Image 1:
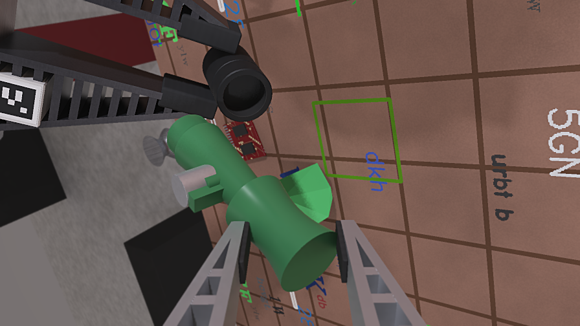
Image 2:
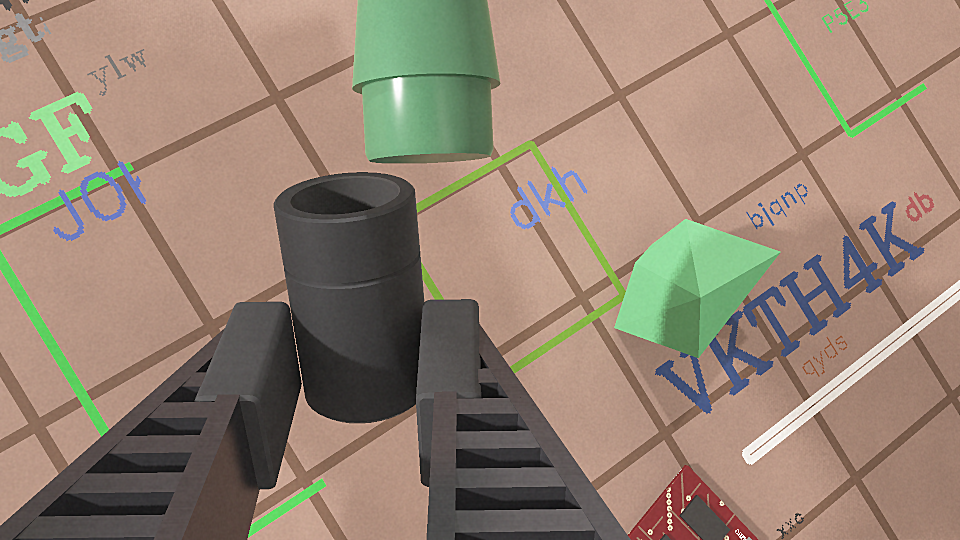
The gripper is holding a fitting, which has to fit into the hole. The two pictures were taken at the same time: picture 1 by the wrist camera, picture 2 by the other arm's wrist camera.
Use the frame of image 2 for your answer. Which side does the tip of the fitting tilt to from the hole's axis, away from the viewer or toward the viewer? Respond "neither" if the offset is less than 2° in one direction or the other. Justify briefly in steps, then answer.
If it were straight, the fitting would be seen about 73° from end-on
It's seen about 94° from end-on
Its rear end leans 94 - 73 = 21° away from the viewer, so its tip points toward the viewer
Answer: Toward
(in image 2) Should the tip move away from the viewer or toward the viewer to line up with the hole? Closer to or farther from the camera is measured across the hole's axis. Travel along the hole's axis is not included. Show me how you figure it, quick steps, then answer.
Image 2: tip at x=430, y=158, hole at x=344, y=194
Image 1: tip at x=187, y=133, hole at x=245, y=96
Let g be the gap along the axis, d the offset away from image 2's camera, and s the offset to the right in image 2
s ≈ 11.5 mm
In image 2 it looks 3.0 mm out along the axis: 0.94 g + 0.33 d - 0.02 s = 3.0
In image 1 it looks -22.9 mm across the axis (right is positive): 0.76 d - 0.65 s = -22.9
Solving: g = 10.6 mm, d = -20.3 mm
Answer: Away
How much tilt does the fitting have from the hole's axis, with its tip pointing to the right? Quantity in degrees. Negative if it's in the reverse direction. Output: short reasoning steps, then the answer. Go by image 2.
Tip at x=430, y=158
10 mm back along its center line: x=426, y=73
If it were straight, that would be at x=423, y=74
The difference has a component of 4.4 px to the right
At about 8.64 px/mm, that's 4.4 / 8.64 = 0.5 mm
Its rear end leans asin(0.5 / 10) = 3° that way, so its tip points to the left
Answer: -3
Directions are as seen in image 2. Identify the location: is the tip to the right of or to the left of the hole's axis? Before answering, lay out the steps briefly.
Tip at x=430, y=158, hole at x=344, y=194
Gap along the axis ≈ 10.5 mm
Pushed straight in, it lands at x=436, y=240
Its miss has a component of 85.8 px to the right
Scale that way ≈ 7.46 px/mm
Offset = 85.8 / 7.46 = 11.5 mm
Answer: Right
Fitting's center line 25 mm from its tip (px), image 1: x=227, y=175
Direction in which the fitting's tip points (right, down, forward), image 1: [-0.61, -0.53, 0.58]
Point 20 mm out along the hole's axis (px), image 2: x=327, y=54
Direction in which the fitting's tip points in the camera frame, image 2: [0.04, 1.00, 0.06]
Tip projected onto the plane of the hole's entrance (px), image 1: x=183, y=120
